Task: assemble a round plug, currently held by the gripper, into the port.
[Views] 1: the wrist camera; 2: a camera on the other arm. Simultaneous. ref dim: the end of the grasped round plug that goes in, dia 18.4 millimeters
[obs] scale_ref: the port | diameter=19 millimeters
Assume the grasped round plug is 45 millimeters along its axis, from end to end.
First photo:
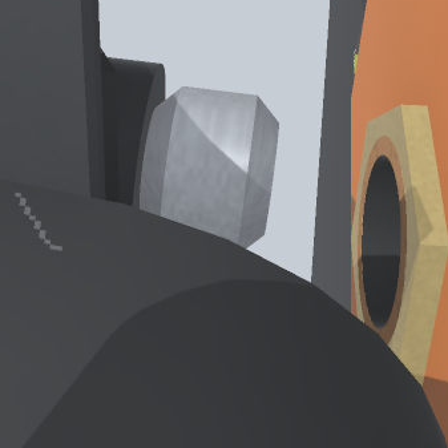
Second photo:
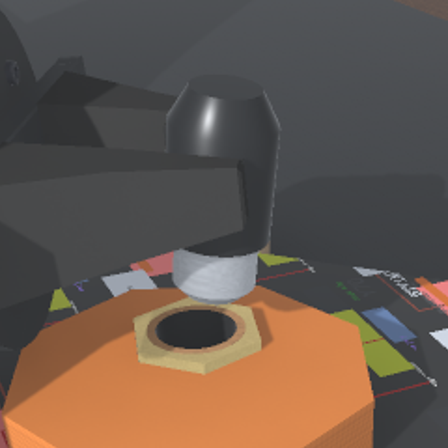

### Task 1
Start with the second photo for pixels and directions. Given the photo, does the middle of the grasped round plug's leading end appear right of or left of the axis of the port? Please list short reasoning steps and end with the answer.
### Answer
Leading end at (213, 290), port at (196, 328)
Gap along the axis ≈ 11.9 mm
Pushed straight in, it lands at (216, 337)
Its miss has a component of 19.5 px right
Scale that way ≈ 4.32 px/mm
Offset = 19.5 / 4.32 = 4.5 mm
Answer: right
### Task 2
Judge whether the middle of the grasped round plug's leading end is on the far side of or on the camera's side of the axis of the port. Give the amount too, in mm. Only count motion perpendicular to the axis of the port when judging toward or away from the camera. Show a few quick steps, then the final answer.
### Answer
The second photo: leading end at (213, 290), port at (196, 328)
The first photo: leading end at (271, 178), port at (379, 240)
Let g be the gap along the axis, d the offset away from the second photo's camera, and s the offset to the right in the second photo
s ≈ 4.5 mm
In the second photo it looks 8.2 mm out along the axis: 0.88 g + 0.48 d - 0.01 s = 8.2
In the first photo it looks -6.3 mm across the axis (down is positive): 0.82 d - 0.58 s = -6.3
Solving: g = 11.8 mm, d = -4.5 mm
Answer: camera's side, 4.5 mm
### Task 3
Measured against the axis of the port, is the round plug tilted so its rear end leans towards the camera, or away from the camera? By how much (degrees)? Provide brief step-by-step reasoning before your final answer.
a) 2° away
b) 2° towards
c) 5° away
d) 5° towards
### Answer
Leading end at (213, 290)
30 mm back along its center line: (221, 160)
If it were straight, that would be at (205, 158)
The difference has a component of 1.8 px towards the camera
At about 1.72 px/mm, that's 1.8 / 1.72 = 1.0 mm
Its rear end leans asin(1.0 / 30) = 2° that way, so its leading end points away from the camera
Answer: b
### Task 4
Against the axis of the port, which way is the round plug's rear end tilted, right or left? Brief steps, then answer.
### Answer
Leading end at (213, 290)
30 mm back along its center line: (221, 160)
If it were straight, that would be at (205, 158)
The difference has a component of 16.1 px right
At about 4.87 px/mm, that's 16.1 / 4.87 = 3.3 mm
Its rear end leans asin(3.3 / 30) = 6° that way, so its leading end points left
Answer: right
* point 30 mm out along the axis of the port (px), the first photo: (108, 226)
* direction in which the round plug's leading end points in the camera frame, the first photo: [0.98, 0.13, -0.15]
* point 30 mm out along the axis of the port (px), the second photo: (186, 206)
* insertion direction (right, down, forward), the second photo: [0.00, 0.80, 0.59]
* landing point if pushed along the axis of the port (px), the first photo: (378, 184)
